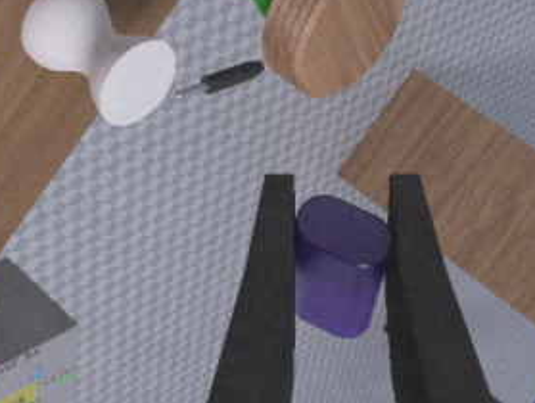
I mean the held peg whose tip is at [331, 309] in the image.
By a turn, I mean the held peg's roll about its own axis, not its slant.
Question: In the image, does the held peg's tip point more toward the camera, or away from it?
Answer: Away

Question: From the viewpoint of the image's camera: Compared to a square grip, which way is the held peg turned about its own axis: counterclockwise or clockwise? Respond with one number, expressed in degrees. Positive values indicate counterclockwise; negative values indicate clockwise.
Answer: -26

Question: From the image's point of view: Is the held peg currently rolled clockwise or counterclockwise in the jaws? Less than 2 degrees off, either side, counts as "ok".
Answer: Clockwise
